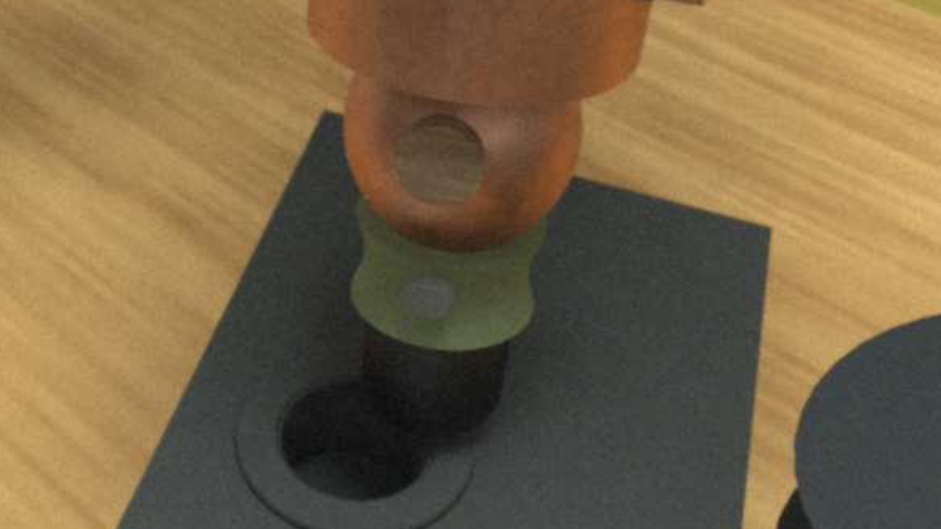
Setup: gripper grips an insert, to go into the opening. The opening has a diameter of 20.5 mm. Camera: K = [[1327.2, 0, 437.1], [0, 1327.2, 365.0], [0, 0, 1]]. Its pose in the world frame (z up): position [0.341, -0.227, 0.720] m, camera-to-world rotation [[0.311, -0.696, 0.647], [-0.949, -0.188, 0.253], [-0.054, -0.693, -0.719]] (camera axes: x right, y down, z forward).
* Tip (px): (429, 398)
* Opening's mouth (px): (356, 435)
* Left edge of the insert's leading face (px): (369, 390)
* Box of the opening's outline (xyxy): [281, 377, 430, 496]
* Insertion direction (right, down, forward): [-0.14, 0.65, 0.74]
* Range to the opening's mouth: 18.1 cm
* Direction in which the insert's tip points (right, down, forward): [-0.10, 0.79, 0.60]
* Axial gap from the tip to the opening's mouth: 1.8 mm
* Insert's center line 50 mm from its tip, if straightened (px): (489, 111)
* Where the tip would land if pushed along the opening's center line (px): (428, 406)

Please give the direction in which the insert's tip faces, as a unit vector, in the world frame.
[-0.19, 0.10, -0.98]

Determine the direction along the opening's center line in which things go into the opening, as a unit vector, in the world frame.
[-0.02, 0.19, -0.98]

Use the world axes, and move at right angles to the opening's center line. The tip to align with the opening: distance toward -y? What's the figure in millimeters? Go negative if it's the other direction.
-7.2

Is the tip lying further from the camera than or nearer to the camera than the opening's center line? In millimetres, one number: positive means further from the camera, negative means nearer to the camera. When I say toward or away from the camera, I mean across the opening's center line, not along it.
7.2

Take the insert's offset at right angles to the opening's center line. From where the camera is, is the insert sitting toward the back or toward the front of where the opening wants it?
back

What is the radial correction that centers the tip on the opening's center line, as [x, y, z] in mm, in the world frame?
[-8.9, 7.2, 1.6]

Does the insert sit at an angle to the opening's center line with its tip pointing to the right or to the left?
Right

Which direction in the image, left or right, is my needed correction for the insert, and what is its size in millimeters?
Left, 9.0 mm

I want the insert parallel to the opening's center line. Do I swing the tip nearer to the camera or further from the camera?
Further
